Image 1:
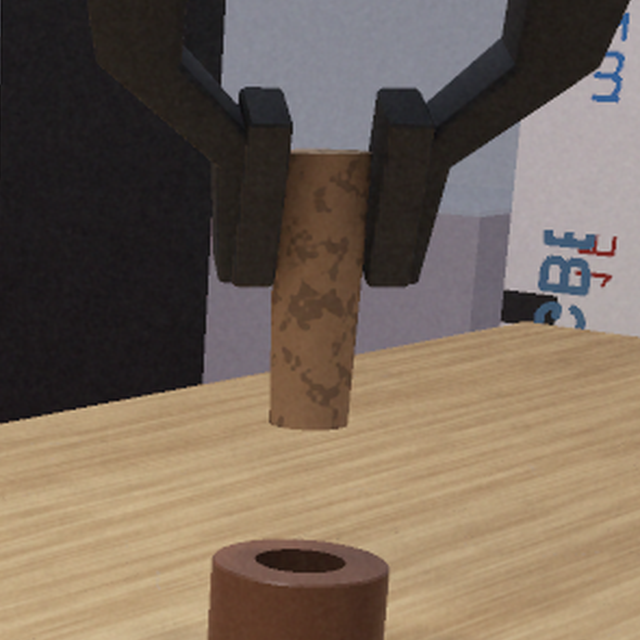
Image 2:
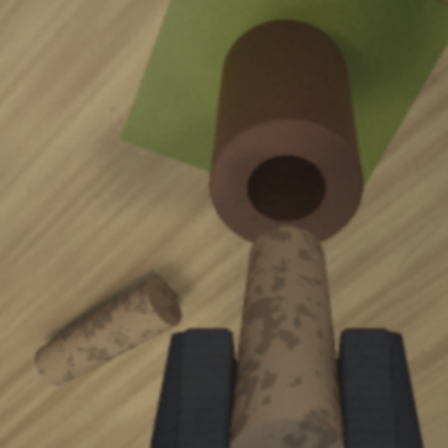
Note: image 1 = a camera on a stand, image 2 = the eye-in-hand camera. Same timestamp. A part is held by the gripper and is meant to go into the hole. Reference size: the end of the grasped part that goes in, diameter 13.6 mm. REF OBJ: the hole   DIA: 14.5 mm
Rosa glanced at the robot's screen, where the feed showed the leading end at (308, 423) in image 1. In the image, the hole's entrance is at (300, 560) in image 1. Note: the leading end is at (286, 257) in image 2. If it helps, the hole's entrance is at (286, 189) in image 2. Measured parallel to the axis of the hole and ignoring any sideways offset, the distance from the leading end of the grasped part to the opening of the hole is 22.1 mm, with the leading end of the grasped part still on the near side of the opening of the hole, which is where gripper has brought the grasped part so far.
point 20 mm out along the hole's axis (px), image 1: (309, 438)
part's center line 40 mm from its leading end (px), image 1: (323, 162)
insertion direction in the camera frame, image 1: [-0.01, 0.95, 0.32]
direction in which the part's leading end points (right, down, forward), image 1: [0.00, 0.96, 0.29]
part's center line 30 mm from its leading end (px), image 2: (286, 391)
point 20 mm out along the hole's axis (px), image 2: (287, 255)
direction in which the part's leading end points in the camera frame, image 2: [0.00, -0.60, 0.80]
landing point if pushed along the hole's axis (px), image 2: (285, 183)
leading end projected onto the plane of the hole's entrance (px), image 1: (298, 558)

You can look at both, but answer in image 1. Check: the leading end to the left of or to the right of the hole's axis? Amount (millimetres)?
0 mm

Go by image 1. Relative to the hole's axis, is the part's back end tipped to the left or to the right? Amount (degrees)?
left, 1°

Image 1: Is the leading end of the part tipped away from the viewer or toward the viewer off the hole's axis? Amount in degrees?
toward, 1°
